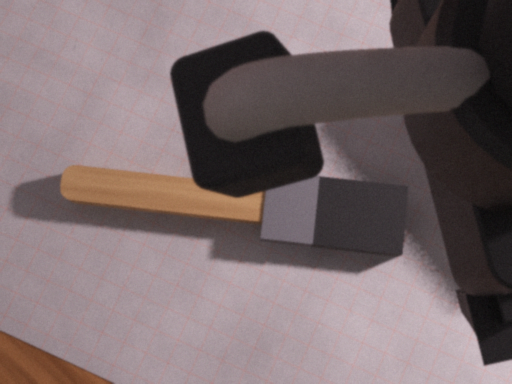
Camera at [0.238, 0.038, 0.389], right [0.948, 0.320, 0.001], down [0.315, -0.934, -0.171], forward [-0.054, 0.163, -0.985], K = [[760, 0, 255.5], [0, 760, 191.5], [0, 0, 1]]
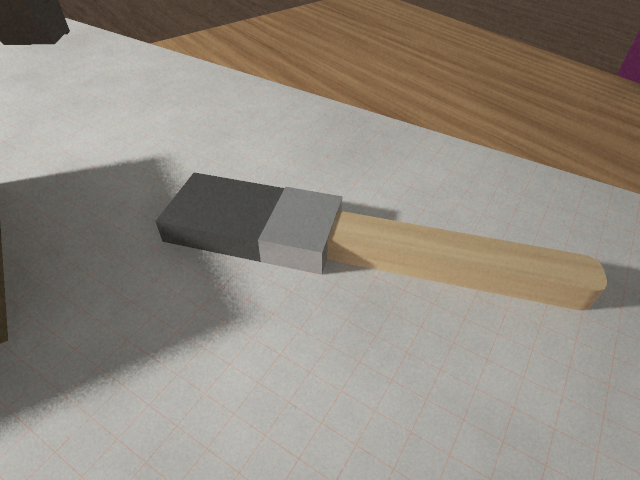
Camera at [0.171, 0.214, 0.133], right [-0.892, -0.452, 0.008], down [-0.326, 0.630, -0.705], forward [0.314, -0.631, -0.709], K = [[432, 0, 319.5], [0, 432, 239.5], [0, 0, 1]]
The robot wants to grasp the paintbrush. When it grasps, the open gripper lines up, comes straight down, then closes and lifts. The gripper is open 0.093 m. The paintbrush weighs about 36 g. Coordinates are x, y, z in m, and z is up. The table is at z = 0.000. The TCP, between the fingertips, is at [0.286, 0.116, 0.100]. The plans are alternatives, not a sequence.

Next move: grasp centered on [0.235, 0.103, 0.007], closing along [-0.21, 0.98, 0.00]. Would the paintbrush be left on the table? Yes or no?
No

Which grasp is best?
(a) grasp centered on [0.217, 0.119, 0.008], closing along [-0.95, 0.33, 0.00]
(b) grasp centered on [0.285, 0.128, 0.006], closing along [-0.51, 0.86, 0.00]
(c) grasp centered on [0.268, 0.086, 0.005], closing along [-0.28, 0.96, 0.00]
(c)

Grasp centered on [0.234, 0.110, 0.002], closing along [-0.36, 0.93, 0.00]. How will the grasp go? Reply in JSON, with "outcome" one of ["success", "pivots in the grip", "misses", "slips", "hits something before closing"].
{"outcome": "success"}
